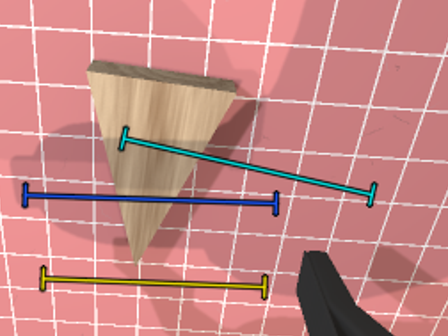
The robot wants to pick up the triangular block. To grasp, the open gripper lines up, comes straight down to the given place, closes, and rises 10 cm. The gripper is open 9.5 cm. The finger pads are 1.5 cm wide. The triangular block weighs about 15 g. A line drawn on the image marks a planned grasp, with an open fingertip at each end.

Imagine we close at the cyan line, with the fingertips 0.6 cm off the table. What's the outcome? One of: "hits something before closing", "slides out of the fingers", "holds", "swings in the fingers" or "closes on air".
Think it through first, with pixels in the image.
Open fingertips: (123, 138) and (372, 194)
Way in: a finger hits the triangular block at (117, 164).
Answer: hits something before closing
